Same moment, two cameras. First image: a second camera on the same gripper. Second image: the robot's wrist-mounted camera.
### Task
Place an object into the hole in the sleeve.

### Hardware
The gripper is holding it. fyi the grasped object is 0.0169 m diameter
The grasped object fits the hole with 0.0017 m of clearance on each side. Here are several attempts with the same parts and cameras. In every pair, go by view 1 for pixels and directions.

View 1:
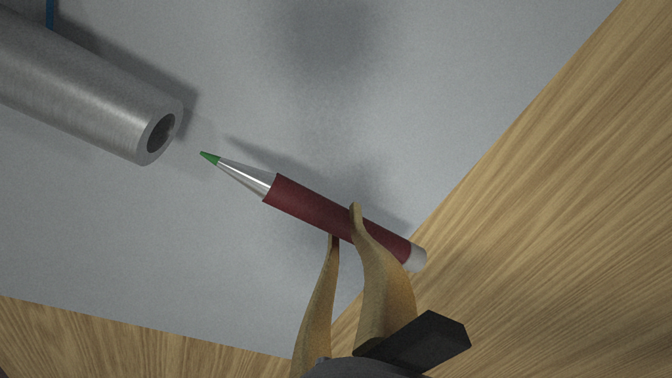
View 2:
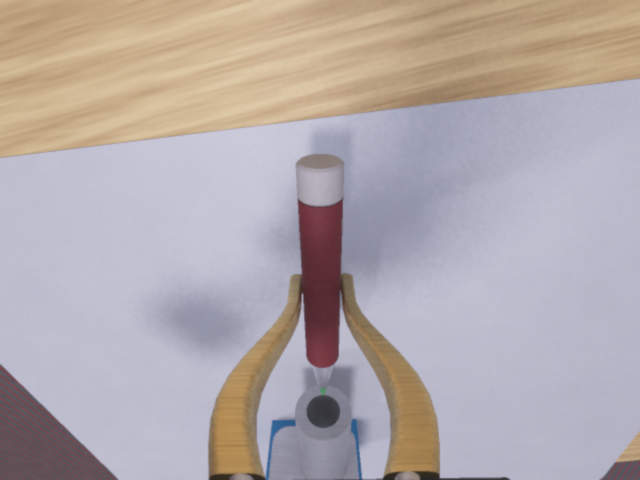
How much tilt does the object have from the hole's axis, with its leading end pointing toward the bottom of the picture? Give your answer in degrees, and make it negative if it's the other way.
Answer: 0

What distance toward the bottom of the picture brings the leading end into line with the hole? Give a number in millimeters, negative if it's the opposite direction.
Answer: 0
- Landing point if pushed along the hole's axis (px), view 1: (161, 133)

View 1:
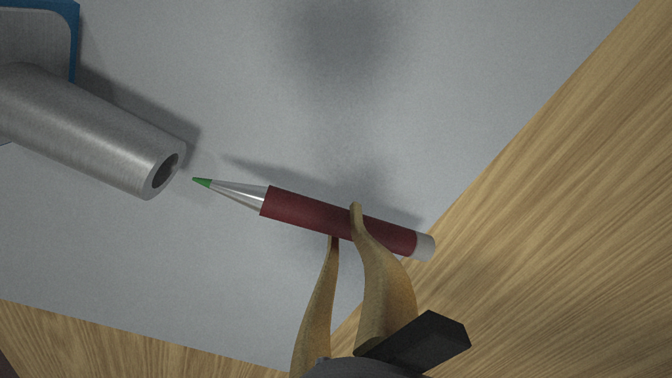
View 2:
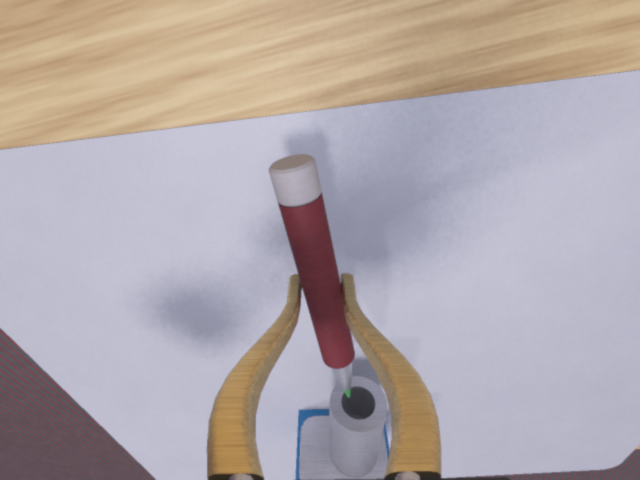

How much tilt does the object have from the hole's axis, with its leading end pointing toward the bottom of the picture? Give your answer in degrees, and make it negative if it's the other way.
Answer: 10

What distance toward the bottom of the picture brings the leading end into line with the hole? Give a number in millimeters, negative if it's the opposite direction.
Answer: 2
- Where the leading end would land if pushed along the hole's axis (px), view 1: (164, 164)
